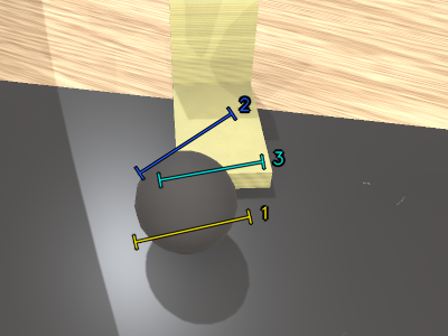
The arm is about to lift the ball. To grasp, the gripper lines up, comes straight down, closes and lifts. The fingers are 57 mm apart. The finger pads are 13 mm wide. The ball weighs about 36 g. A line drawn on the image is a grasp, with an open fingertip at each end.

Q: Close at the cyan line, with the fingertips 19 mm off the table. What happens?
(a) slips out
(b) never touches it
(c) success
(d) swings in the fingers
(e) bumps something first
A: e
